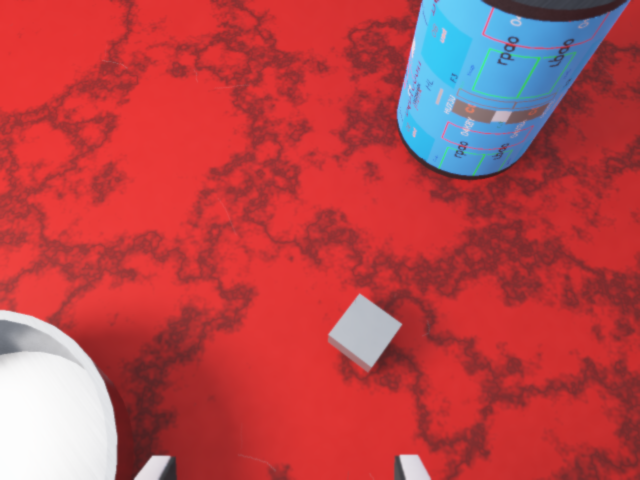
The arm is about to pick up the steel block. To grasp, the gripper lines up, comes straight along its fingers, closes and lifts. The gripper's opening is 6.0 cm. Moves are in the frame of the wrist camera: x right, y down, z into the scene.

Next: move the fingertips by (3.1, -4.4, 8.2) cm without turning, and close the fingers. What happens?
It slips out as the fingers close.

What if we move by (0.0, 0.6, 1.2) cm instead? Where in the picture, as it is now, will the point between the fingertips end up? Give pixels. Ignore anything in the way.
(288, 476)

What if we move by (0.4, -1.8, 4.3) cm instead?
(305, 370)

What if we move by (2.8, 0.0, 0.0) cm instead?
(384, 476)
